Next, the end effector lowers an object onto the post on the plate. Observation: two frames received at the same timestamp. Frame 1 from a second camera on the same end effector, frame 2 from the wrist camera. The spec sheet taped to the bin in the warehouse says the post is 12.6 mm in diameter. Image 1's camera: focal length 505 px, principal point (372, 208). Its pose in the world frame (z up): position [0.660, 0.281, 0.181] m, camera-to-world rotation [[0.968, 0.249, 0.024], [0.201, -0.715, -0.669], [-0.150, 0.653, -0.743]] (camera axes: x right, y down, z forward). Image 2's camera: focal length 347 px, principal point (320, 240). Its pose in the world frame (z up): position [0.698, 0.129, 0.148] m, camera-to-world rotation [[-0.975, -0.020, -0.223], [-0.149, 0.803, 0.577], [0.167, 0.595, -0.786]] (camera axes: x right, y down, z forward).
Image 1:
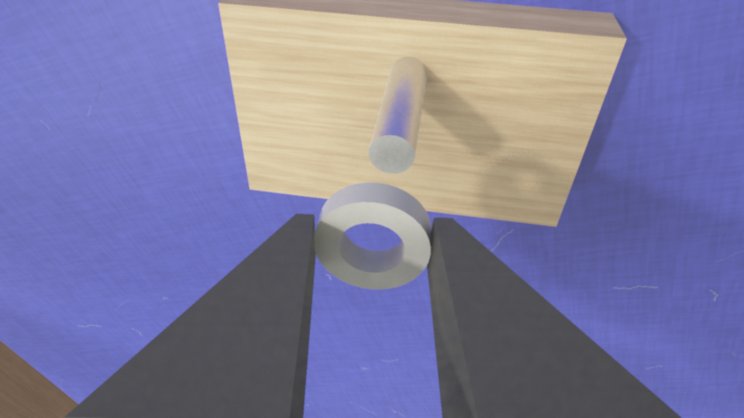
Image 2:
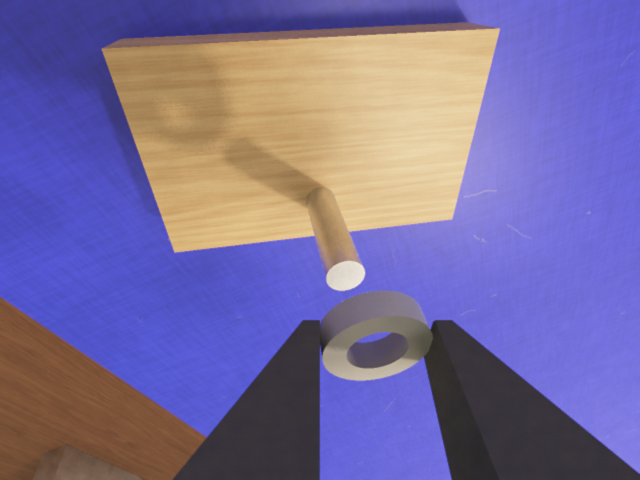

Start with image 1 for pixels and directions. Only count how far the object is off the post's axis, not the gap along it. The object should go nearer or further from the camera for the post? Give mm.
Nearer, 4.8 mm.

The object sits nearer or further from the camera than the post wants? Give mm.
Further, 4.8 mm.

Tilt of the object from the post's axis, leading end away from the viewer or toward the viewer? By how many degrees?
3 deg away

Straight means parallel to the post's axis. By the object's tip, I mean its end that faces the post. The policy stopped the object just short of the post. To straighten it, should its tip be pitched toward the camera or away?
Its tip should be pitched toward the camera.
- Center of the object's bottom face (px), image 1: (374, 227)
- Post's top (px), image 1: (391, 155)
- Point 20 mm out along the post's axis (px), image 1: (381, 202)
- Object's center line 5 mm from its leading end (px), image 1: (372, 241)
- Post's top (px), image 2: (345, 276)
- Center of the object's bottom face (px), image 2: (370, 325)
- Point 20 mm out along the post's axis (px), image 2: (362, 325)
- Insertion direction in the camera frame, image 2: [-0.17, -0.60, 0.79]
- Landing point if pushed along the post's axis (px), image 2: (348, 264)
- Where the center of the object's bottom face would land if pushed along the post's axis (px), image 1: (387, 168)

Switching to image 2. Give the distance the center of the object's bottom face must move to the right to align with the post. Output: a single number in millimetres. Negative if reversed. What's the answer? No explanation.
-2.1

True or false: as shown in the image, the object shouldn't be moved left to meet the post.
False

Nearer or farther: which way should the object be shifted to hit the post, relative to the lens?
Farther

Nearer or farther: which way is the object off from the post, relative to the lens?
Nearer
